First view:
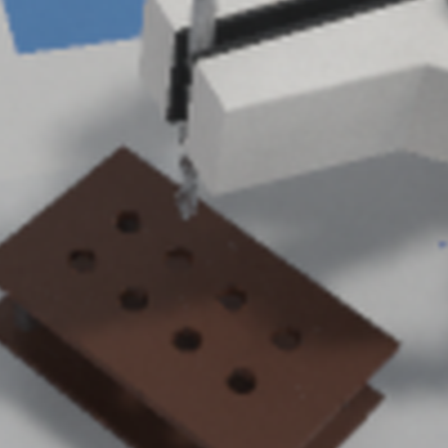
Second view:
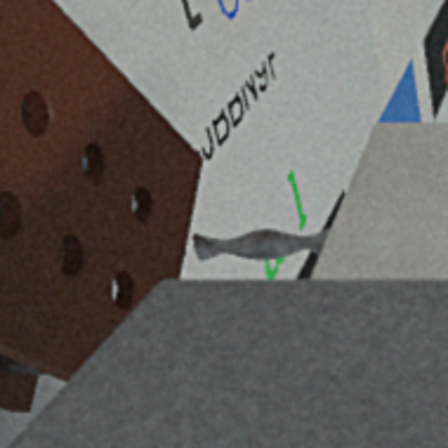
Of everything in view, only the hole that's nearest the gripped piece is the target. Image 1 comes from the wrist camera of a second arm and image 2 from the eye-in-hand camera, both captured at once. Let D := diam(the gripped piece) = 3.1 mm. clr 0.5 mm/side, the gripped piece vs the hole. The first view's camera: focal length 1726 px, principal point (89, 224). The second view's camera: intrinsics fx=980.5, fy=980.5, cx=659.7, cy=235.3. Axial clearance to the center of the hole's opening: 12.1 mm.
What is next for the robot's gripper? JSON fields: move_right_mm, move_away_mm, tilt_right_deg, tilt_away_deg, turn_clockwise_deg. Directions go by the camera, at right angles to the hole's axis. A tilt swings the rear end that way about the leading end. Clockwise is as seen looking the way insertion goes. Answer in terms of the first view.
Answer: {"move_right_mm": 0.1, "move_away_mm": 0.9, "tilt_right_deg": 1, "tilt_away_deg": 2, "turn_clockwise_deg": 0}
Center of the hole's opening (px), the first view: (179, 259)
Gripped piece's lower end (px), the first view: (185, 211)
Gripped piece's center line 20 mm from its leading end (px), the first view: (193, 120)
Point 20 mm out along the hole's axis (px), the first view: (190, 171)
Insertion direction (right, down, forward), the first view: [-0.04, 0.62, 0.78]
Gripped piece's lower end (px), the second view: (197, 247)
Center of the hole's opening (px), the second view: (73, 256)
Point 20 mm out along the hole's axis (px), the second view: (279, 256)
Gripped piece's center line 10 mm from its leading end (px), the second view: (301, 242)
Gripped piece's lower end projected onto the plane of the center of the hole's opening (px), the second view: (72, 247)
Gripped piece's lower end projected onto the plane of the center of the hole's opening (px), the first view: (178, 263)
